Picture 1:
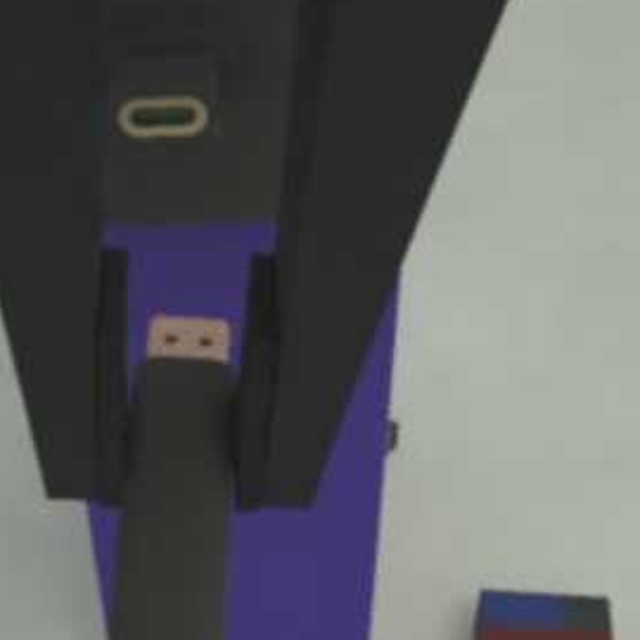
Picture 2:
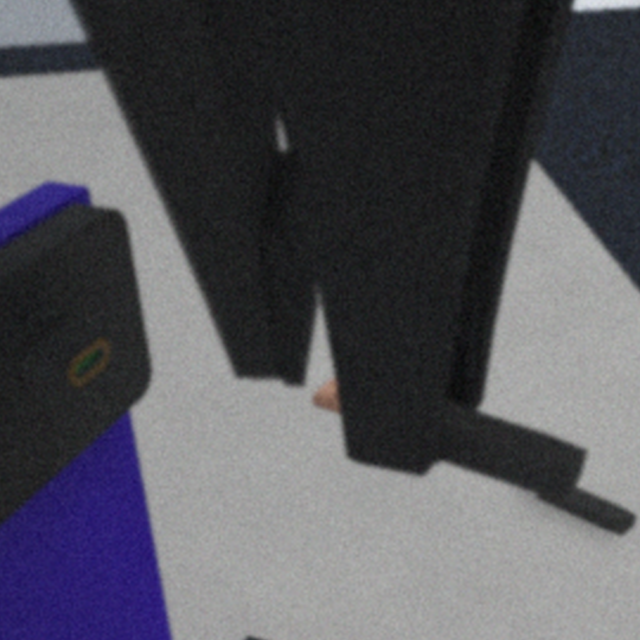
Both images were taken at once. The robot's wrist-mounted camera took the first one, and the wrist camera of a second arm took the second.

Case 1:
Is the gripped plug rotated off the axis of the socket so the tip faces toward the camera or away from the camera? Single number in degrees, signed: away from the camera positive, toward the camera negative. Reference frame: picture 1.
-8.1
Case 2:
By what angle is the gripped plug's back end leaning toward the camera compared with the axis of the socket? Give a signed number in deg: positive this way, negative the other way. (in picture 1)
-8.1
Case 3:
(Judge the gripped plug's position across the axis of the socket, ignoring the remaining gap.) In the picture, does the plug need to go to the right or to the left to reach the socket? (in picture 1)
It needs to go to the left.
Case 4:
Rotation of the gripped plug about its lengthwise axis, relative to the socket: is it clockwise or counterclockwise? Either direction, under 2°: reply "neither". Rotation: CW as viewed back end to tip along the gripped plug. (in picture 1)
clockwise
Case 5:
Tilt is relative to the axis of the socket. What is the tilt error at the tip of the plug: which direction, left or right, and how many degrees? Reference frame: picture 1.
Right, 2.3°
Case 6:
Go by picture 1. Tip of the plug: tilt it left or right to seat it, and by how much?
Left by 2.3°
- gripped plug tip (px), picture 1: (189, 324)
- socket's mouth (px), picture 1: (163, 116)
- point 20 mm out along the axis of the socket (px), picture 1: (158, 213)
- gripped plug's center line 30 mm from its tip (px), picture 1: (171, 566)
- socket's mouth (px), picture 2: (90, 362)
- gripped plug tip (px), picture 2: (323, 390)
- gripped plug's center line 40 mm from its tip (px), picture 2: (562, 470)
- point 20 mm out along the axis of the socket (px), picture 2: (199, 381)
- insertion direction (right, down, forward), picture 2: [-0.95, -0.16, 0.26]
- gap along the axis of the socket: 39.7 mm
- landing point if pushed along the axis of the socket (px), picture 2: (103, 352)
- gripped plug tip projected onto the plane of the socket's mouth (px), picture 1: (193, 116)
